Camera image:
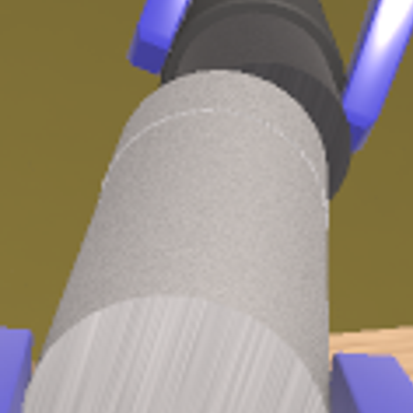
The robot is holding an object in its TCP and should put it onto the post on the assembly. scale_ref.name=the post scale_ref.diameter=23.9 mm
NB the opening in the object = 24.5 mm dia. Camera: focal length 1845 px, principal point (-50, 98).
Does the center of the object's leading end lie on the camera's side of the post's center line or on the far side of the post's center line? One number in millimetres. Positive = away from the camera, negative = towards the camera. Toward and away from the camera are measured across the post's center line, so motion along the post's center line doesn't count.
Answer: 2.4

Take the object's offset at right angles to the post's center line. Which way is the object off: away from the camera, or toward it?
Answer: away

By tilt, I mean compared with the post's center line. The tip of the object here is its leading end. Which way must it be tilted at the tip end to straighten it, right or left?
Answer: left

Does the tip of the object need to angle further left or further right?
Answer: Further left

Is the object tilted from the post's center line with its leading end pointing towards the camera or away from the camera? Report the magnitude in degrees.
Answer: 1 degree away

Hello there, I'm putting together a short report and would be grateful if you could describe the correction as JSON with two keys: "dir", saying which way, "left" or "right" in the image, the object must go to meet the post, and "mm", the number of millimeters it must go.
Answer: {"dir": "right", "mm": 6.2}

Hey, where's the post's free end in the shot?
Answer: (263, 147)

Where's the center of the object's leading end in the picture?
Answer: (220, 172)

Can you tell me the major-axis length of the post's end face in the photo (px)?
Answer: 177

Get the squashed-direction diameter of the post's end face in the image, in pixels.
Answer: 167

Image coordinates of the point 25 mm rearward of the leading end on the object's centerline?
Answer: (210, 227)

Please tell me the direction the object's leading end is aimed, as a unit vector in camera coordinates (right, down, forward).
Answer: [0.19, -0.24, 0.95]

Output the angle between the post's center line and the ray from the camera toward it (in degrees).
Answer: 16

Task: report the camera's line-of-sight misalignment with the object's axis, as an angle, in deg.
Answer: 16

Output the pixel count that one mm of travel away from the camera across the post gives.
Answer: 7.0

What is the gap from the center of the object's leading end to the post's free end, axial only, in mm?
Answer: 1.1

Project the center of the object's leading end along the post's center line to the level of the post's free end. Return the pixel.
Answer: (219, 169)

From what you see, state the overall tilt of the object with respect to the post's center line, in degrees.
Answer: 4
